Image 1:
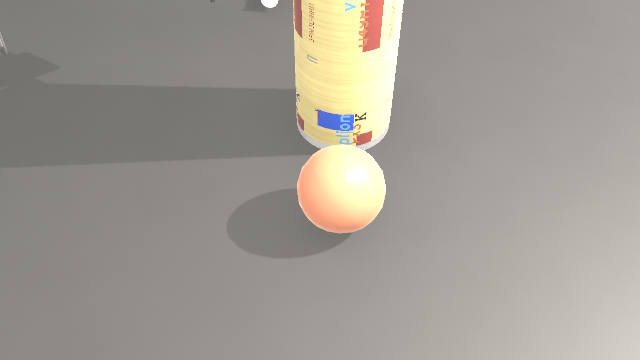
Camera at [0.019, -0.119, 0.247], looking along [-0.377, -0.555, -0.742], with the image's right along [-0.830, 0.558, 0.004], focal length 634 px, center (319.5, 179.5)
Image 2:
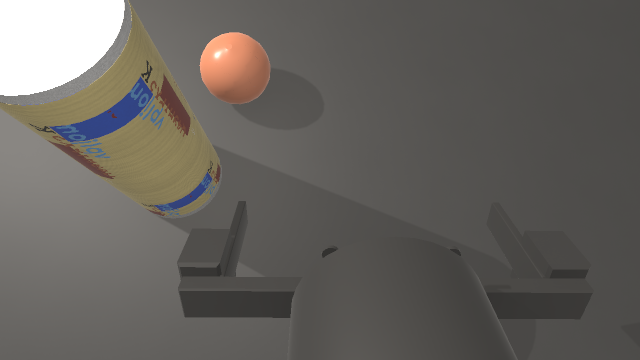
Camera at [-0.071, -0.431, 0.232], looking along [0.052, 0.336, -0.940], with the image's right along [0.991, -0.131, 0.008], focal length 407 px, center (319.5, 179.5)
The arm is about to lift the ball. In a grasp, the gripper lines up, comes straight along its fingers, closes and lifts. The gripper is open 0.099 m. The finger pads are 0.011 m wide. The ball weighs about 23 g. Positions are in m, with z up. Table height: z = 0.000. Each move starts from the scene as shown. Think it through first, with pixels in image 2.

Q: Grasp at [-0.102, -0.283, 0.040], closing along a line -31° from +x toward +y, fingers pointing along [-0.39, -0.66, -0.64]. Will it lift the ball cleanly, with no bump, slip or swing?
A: Open fingertips: [152, 28] and [308, 88]
Their height above the table: 0.040 m
Way in: clear.
The fingers overlap it by 0.009 m from their tips.
They meet a corner or a slope.
That's too steep for friction to hold.
Answer: No.

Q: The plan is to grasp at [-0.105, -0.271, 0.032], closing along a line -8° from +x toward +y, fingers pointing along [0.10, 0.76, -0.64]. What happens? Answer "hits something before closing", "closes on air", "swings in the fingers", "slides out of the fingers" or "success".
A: Open fingertips: [140, 48] and [308, 50]
Their height above the table: 0.032 m
Way in: a finger hits the can at [8, 107].
Answer: hits something before closing
